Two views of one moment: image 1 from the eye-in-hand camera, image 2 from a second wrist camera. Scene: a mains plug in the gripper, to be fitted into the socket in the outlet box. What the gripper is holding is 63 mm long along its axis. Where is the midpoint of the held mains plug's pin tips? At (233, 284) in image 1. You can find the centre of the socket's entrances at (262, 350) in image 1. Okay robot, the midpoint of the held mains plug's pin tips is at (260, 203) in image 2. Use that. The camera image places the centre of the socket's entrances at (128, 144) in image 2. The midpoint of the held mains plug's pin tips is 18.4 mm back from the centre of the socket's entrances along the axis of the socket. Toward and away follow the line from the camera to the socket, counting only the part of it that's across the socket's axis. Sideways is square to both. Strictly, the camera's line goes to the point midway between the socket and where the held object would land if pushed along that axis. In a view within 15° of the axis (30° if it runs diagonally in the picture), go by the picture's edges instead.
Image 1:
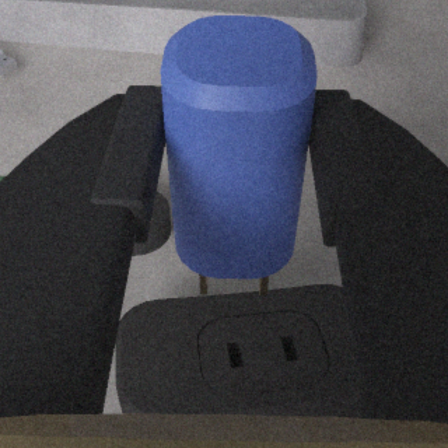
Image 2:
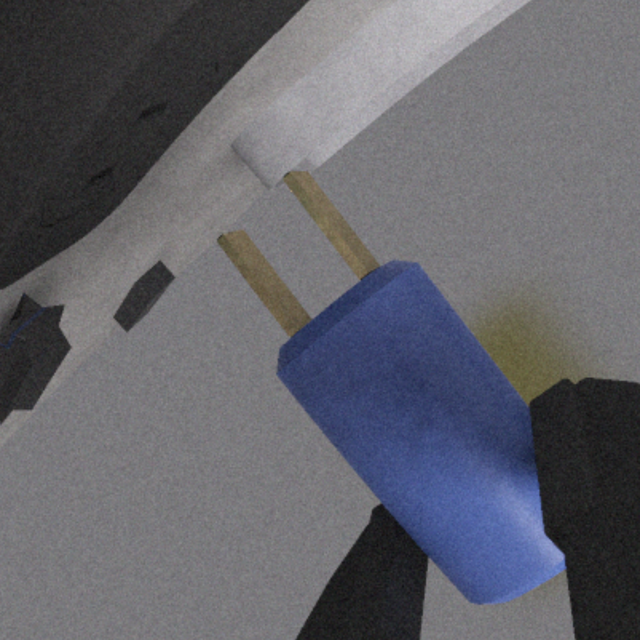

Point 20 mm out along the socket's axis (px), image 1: (266, 295)
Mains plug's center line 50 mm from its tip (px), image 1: (237, 114)
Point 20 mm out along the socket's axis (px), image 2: (222, 253)
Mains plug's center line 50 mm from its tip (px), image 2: (484, 488)
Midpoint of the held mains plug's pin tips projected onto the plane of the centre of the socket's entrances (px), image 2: (175, 105)
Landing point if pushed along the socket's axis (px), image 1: (233, 334)

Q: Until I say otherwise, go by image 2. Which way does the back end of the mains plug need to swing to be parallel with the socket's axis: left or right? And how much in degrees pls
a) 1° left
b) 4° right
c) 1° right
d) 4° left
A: b

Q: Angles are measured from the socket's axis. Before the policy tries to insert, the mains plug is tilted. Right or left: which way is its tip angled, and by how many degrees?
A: Right, 4 degrees

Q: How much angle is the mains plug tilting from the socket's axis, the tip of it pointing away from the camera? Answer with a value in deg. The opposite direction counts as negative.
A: 9

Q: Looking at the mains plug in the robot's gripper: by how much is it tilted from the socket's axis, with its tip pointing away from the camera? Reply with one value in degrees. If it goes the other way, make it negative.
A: 9

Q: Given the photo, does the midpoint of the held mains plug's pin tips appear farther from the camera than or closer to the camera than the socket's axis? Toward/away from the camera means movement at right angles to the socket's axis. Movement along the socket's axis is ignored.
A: Farther

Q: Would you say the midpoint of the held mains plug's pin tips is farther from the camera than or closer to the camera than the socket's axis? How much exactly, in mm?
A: Farther, 1.8 mm

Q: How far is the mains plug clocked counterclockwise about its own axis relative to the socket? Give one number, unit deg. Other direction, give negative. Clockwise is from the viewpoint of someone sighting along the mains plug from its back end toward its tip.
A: -9

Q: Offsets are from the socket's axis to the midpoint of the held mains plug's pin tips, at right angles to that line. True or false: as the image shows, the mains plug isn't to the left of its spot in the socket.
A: True

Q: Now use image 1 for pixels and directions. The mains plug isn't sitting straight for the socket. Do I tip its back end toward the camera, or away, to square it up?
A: Away

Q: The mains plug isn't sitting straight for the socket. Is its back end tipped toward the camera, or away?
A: Toward
